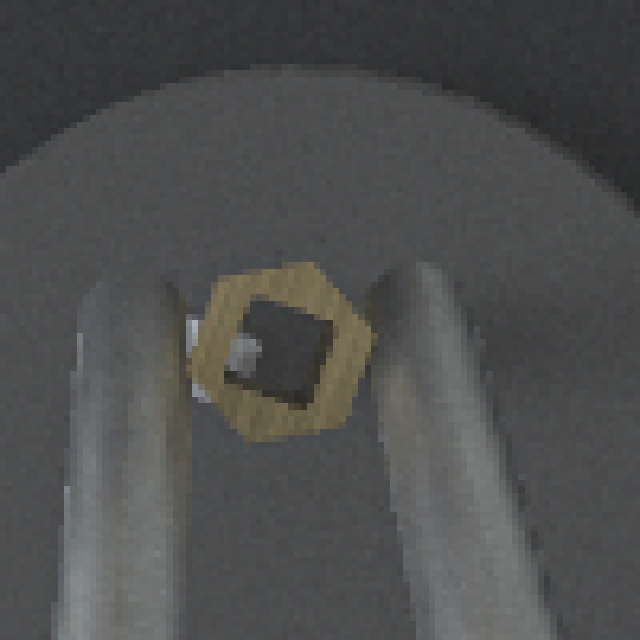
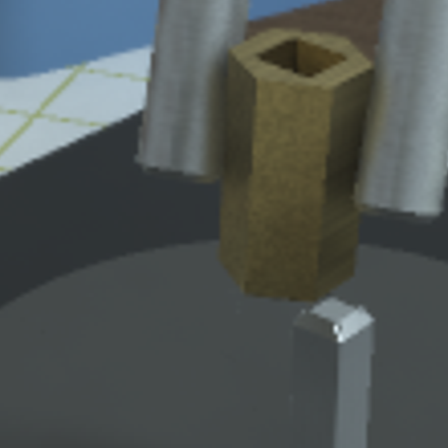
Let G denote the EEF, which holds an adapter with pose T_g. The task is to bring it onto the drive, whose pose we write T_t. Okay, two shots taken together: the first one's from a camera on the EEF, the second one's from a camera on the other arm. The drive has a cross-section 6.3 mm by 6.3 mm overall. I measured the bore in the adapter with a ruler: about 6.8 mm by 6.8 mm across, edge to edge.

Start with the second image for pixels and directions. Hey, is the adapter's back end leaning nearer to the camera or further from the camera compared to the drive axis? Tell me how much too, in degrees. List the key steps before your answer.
Leading end at (286, 270)
20 mm back along its center line: (299, 90)
If it were straight, that would be at (291, 88)
The difference has a component of 1.3 px nearer to the camera
At about 4.26 px/mm, that's 1.3 / 4.26 = 0.3 mm
Its back end leans asin(0.3 / 20) = 1° that way, so its leading end points further from the camera
Answer: Nearer, 1°
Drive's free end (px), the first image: (216, 366)
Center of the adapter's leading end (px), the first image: (274, 342)
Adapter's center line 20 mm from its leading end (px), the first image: (279, 350)
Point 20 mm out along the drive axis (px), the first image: (224, 377)
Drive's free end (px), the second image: (333, 310)
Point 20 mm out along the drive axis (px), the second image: (341, 134)
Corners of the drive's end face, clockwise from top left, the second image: (298, 311), (328, 292), (368, 308), (338, 328)
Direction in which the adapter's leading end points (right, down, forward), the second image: [-0.09, 0.82, 0.56]
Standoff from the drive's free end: 5.0 mm
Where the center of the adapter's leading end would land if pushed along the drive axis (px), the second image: (284, 312)
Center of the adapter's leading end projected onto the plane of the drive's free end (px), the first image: (270, 340)
